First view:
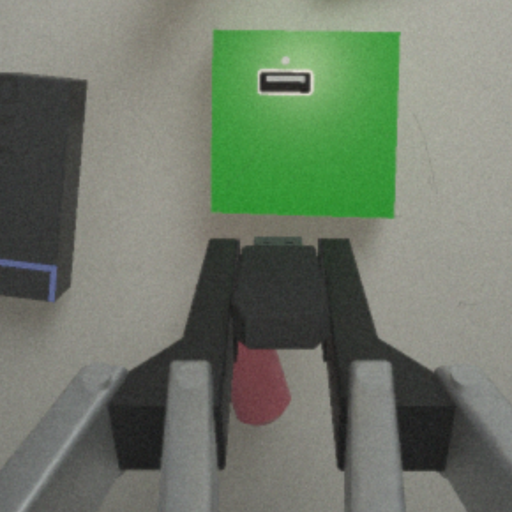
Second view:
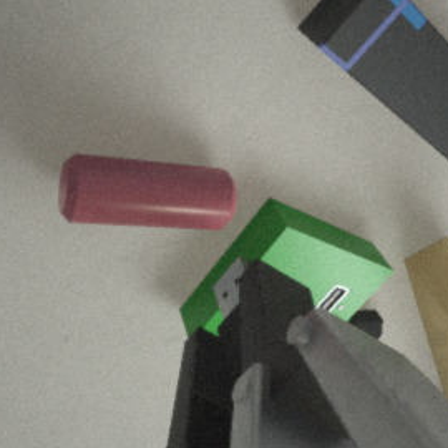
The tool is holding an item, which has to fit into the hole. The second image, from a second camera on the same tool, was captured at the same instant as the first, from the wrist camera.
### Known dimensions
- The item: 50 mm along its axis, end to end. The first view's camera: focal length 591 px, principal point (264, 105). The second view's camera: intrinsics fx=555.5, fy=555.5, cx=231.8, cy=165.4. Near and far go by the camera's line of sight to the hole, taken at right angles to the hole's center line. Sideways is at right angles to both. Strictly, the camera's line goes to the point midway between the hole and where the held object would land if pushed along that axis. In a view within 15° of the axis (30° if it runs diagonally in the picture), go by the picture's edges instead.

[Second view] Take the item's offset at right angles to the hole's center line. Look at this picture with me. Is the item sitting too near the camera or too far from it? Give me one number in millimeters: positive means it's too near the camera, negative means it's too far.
+35.3 mm
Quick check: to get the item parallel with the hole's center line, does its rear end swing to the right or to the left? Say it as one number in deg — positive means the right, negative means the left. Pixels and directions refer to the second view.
+2
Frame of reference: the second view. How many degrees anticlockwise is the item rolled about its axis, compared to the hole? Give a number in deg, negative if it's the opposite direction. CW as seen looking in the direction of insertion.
+2
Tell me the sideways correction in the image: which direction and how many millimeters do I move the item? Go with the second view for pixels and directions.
Right, 20.3 mm
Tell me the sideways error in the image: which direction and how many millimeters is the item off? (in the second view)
Left, 20.3 mm
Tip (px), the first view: (277, 244)
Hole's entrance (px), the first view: (285, 82)
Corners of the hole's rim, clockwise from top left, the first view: (260, 71), (311, 72), (310, 93), (259, 92)
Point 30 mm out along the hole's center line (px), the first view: (281, 86)
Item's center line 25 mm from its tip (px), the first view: (279, 280)
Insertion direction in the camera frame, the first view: [0.06, -0.06, 1.00]
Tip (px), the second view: (231, 273)
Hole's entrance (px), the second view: (328, 302)
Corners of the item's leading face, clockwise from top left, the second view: (238, 256), (251, 260), (225, 290), (212, 286)
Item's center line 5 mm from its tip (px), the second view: (237, 288)
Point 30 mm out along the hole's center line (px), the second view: (379, 387)
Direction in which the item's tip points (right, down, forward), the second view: [-0.28, -0.59, 0.76]
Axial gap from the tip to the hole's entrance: 0.0024 m
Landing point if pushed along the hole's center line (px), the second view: (229, 267)
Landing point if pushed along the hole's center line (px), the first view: (278, 242)
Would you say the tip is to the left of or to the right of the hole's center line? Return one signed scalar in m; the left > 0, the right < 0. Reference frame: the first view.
+0.0017
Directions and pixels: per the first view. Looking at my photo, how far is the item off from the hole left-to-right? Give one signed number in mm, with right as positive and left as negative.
-1.7 mm
